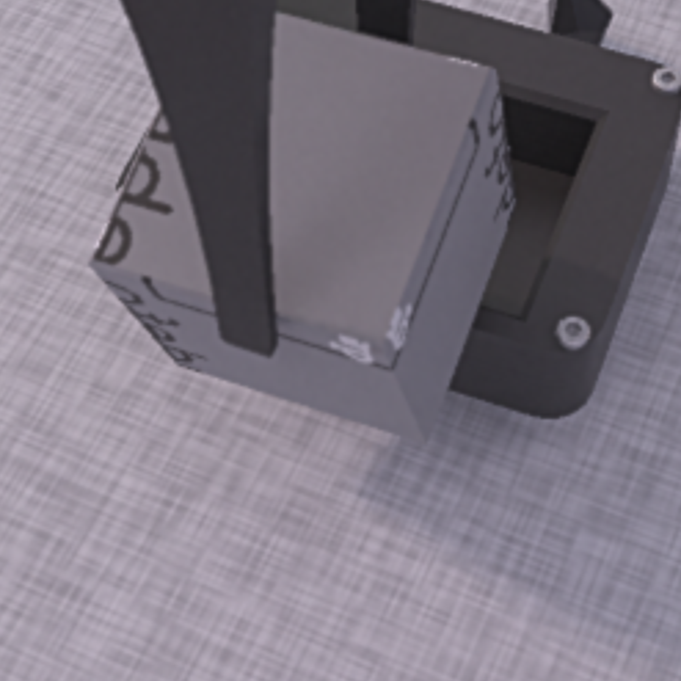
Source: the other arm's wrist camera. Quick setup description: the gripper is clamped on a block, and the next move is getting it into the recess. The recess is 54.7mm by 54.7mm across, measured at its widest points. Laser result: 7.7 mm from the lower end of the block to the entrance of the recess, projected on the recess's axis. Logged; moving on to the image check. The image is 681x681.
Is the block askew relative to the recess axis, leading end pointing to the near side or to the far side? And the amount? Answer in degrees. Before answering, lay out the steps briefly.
Leading end at (348, 285)
50 mm back along its center line: (296, 173)
If it were straight, that would be at (330, 125)
The difference has a component of 41.6 px to the near side
At about 4.67 px/mm, that's 41.6 / 4.67 = 8.9 mm
Its top leans asin(8.9 / 50) = 10° that way, so its leading end points to the far side
Answer: 10 deg to the far side
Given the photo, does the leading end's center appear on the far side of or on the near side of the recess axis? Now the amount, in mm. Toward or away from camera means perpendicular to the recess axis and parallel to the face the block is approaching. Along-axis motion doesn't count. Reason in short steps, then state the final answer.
Leading end at (348, 285), recess at (440, 174)
Gap along the axis ≈ 7.7 mm
Pushed straight in, it lands at (351, 305)
Its miss has a component of 125.5 px to the near side
Scale that way ≈ 3.89 px/mm
Offset = 125.5 / 3.89 = 32.3 mm
Answer: 32.3 mm to the near side
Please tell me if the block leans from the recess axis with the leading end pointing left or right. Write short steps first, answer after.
Leading end at (348, 285)
50 mm back along its center line: (296, 173)
If it were straight, that would be at (330, 125)
The difference has a component of 35.7 px left
At about 5.88 px/mm, that's 35.7 / 5.88 = 6.1 mm
Its top leans asin(6.1 / 50) = 7° that way, so its leading end points right
Answer: Right
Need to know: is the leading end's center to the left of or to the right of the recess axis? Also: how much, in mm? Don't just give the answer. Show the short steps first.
Leading end at (348, 285), recess at (440, 174)
Gap along the axis ≈ 7.7 mm
Pushed straight in, it lands at (351, 305)
Its miss has a component of 97.4 px left
Scale that way ≈ 4.72 px/mm
Offset = 97.4 / 4.72 = 20.6 mm
Answer: 20.6 mm left
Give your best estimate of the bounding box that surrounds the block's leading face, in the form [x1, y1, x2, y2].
[184, 141, 511, 440]
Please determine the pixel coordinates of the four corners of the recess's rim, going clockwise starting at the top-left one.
(369, 51), (598, 115), (519, 311), (275, 237)
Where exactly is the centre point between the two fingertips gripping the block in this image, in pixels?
(321, 219)
